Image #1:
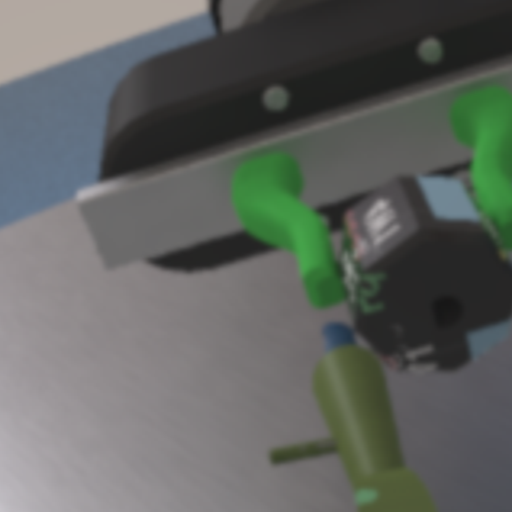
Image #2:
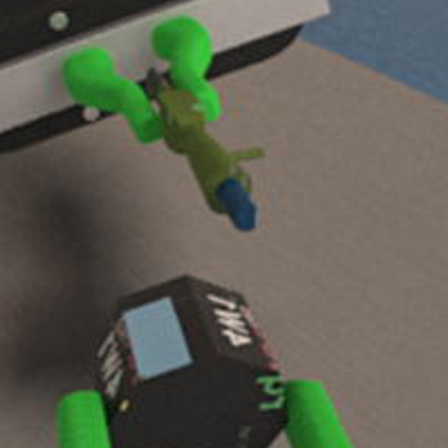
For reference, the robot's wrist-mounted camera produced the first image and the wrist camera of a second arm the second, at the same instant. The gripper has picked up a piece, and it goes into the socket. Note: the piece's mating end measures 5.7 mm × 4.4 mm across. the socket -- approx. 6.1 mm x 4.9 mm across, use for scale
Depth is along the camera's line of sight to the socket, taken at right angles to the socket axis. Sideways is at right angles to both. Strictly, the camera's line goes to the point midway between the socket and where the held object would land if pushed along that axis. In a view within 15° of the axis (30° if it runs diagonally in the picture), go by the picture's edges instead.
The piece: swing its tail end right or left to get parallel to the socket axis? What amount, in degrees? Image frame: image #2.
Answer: 2° right
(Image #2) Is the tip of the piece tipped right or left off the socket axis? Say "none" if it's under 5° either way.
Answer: none
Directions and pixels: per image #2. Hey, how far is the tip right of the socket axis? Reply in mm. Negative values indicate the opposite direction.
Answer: 21.9
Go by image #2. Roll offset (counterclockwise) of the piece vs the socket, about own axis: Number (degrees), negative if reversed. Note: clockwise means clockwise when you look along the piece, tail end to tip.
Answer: -8
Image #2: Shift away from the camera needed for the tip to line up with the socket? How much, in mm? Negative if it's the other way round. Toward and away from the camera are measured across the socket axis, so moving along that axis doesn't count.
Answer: 4.1
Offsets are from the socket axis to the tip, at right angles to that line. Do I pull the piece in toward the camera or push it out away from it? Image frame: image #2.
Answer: Push it out away from the camera, 4.1 mm.
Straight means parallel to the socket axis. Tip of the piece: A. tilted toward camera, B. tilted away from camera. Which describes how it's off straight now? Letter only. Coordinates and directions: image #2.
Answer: B
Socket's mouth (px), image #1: [445, 312]
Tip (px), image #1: [334, 337]
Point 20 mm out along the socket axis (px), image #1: [472, 384]
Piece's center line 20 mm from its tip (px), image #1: [360, 419]
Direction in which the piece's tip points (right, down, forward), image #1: [0.00, -0.45, 0.89]
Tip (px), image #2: [248, 219]
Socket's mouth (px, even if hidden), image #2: [168, 345]
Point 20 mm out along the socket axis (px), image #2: [147, 279]
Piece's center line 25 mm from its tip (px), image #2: [207, 159]
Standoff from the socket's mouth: 18.4 mm
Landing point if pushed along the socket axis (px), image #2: [280, 274]
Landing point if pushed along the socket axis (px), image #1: [319, 272]
